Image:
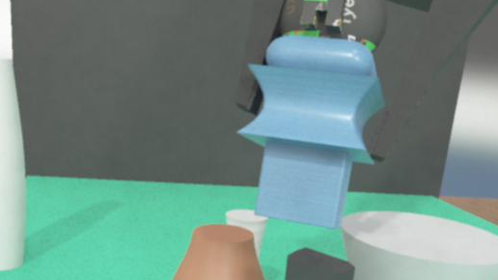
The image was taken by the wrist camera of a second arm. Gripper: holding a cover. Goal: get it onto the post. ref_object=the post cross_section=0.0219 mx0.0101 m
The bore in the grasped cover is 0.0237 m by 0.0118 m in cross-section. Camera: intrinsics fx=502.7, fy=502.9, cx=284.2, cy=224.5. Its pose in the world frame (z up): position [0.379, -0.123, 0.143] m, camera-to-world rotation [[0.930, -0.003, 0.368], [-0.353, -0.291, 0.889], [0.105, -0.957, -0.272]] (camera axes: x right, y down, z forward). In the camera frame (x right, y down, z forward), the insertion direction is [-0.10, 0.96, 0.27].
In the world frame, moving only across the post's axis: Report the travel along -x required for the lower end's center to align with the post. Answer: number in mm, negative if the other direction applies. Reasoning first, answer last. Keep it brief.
Move right ≈ 9.4 mm, along [0.90, -0.43, 0.00]
Move to the far side ≈ 4.0 mm, along [0.43, 0.90, 0.00]
x: 9.4 × 0.9 + 4.0 × 0.43 = 10.2 mm
Answer: -10.2
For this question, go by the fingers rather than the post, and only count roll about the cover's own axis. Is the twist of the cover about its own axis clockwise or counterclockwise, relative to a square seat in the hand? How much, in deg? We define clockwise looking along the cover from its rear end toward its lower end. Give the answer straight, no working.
4 degrees clockwise
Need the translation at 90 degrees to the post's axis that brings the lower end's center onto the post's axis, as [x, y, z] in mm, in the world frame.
[10.2, -0.4, 0.0]
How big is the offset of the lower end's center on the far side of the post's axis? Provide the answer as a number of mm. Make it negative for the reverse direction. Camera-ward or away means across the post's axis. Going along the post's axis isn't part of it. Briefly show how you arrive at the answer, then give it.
Lower end at (298, 221), post at (321, 255)
Gap along the axis ≈ 12.2 mm
Pushed straight on, it lands at (294, 256)
Its miss has a component of 3.8 px to the near side
Scale that way ≈ 0.95 px/mm
Offset = 3.8 / 0.95 = 4.0 mm
Answer: -4.0
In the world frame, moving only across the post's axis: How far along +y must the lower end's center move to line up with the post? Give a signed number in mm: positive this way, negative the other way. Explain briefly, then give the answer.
Move right ≈ 9.4 mm, along [0.90, -0.43, 0.00]
Move to the far side ≈ 4.0 mm, along [0.43, 0.90, 0.00]
y: 9.4 × -0.43 + 4.0 × 0.9 = -0.4 mm
Answer: -0.4
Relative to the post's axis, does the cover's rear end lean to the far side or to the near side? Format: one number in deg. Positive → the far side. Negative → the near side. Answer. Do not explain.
13
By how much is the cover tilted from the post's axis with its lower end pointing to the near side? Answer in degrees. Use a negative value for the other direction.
13
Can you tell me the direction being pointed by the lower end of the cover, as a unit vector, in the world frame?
[-0.14, -0.19, -0.97]
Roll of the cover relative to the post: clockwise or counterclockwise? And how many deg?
21 degrees counterclockwise
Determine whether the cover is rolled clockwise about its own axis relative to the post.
No
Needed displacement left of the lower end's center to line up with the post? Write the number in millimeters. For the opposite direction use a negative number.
-9.4
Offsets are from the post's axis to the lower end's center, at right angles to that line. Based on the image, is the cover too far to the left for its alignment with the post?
Yes
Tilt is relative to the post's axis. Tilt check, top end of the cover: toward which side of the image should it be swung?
Left
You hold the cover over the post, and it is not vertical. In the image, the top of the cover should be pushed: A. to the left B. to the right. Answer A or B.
A
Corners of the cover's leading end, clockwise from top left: (252, 214), (265, 215), (341, 228), (334, 229)
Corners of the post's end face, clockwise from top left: (295, 250), (305, 247), (348, 261), (339, 265)
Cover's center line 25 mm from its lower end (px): (310, 147)
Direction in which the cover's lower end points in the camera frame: [-0.17, 0.99, 0.04]
